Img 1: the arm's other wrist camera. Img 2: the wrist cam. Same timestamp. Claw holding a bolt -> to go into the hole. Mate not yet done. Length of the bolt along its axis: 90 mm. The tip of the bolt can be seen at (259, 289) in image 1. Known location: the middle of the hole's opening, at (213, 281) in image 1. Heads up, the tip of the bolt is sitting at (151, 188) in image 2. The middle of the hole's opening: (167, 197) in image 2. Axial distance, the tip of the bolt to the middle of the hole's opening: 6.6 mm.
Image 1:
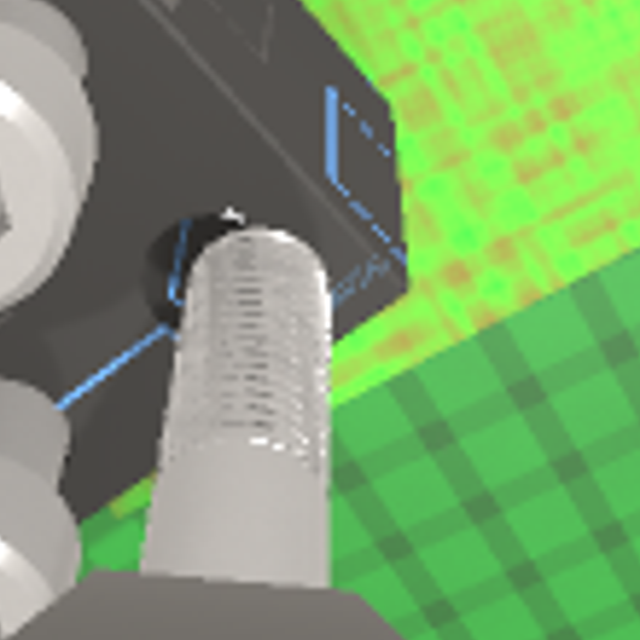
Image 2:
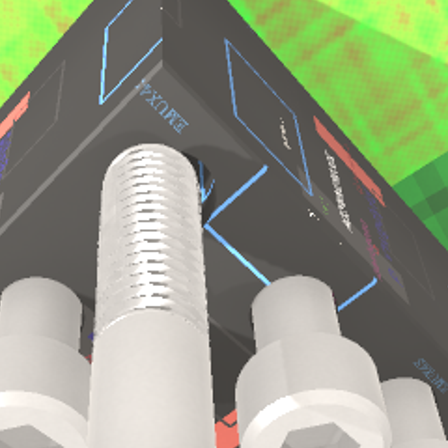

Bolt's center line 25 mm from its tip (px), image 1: (249, 403)
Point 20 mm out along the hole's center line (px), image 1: (201, 365)
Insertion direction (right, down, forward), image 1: [0.01, -0.45, 0.89]
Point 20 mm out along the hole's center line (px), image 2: (168, 263)
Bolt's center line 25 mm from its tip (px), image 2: (151, 276)
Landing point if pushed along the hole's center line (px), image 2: (150, 167)
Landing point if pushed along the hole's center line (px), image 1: (262, 264)
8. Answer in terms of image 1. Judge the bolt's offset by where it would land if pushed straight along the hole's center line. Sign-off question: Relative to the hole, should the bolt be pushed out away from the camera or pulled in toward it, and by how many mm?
Out away from the camera, 2.9 mm
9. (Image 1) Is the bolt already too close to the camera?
Yes
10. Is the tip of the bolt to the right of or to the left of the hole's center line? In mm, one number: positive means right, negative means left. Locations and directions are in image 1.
+5.2
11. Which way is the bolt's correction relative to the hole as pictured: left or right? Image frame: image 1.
Left
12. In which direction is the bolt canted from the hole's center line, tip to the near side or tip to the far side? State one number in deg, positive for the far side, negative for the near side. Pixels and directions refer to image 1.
0
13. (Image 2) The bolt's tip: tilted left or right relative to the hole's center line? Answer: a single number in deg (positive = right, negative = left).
0
